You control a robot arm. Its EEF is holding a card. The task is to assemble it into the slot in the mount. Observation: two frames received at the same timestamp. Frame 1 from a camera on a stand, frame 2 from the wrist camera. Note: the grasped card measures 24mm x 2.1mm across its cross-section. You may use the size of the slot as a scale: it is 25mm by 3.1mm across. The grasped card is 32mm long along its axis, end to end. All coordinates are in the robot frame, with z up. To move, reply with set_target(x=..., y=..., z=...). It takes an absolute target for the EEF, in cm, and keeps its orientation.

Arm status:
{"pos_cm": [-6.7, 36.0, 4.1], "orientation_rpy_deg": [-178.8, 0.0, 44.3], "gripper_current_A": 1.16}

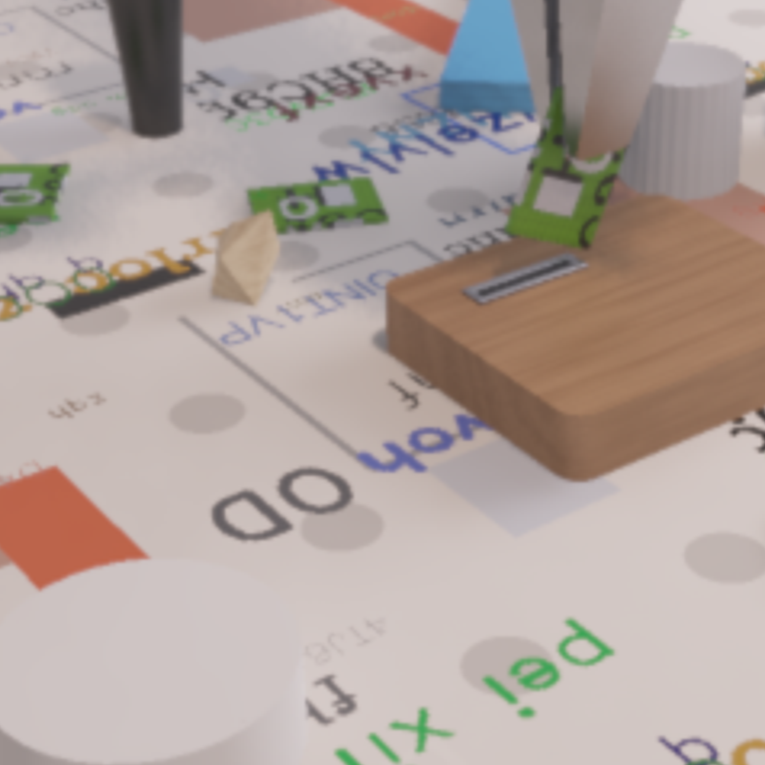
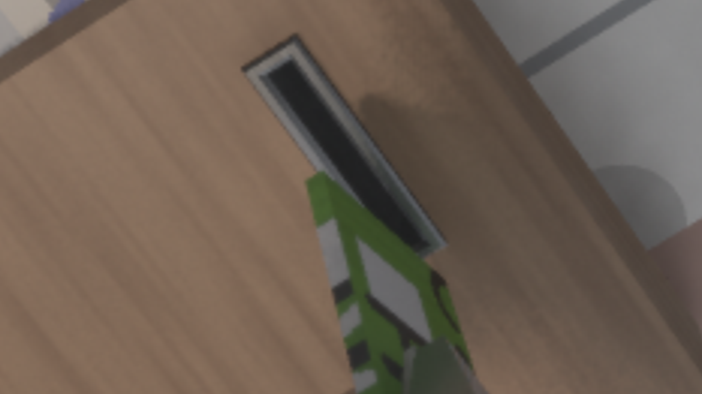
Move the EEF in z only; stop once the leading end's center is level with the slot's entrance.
set_target(x=-6.7, y=36.0, z=3.5)

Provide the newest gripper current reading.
1.16 A
